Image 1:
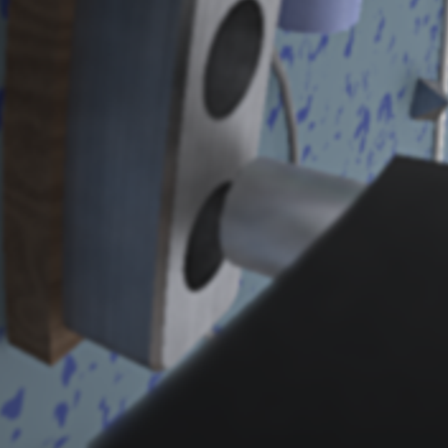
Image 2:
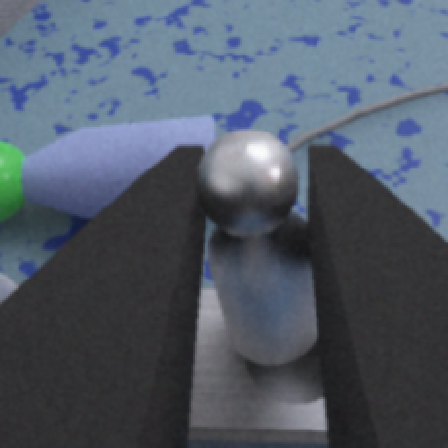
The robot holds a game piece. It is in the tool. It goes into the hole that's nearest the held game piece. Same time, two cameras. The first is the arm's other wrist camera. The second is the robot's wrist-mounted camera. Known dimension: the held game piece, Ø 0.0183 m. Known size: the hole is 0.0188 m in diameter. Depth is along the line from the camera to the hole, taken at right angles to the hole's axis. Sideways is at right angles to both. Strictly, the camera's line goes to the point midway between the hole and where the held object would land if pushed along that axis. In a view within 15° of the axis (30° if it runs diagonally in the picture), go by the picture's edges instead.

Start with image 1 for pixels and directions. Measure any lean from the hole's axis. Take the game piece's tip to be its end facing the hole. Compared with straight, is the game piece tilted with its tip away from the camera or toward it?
It's tilted with its tip away from the camera.
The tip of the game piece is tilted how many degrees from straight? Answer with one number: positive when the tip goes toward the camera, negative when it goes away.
-8°
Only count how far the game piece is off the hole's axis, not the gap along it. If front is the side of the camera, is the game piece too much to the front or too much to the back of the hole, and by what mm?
Too much to the back, 2 mm.
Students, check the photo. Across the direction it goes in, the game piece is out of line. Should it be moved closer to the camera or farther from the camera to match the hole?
Closer
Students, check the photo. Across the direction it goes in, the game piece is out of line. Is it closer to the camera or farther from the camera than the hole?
Farther
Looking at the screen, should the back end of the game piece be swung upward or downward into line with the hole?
downward
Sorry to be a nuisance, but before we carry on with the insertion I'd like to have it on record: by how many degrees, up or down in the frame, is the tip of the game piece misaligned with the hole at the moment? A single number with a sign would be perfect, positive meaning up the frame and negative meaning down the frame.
-3°
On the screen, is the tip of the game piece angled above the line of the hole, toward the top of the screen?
No
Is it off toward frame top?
Yes
